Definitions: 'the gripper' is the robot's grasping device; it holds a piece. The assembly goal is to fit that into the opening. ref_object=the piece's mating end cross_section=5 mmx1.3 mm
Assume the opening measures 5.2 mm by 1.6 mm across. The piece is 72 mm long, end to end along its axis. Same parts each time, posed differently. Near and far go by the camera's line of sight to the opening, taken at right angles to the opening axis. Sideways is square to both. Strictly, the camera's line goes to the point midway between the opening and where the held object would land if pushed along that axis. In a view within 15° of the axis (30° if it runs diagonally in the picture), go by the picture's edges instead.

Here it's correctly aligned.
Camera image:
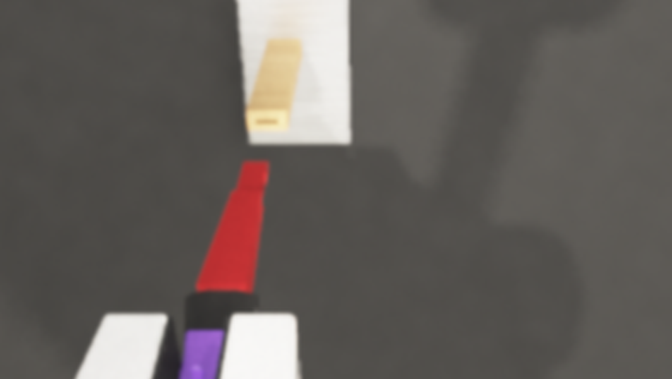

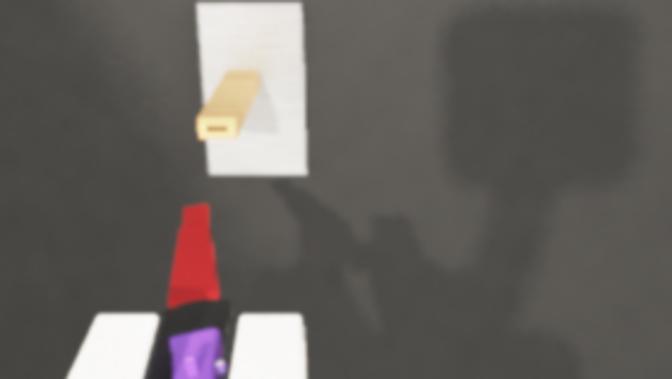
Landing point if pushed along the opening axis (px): [218, 160]

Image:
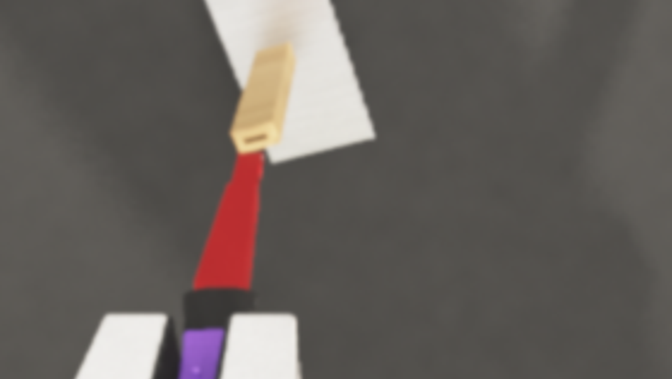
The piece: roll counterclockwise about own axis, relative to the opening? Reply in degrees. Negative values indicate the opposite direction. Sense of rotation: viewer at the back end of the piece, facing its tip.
-16
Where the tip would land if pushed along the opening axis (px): [253, 144]

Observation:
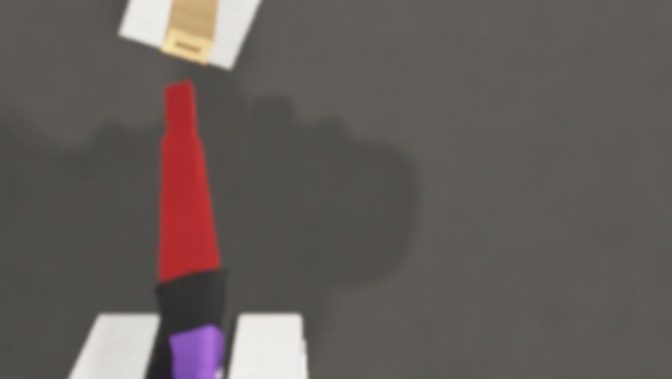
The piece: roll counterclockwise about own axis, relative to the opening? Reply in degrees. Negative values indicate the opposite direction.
38
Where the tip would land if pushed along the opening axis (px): [182, 61]
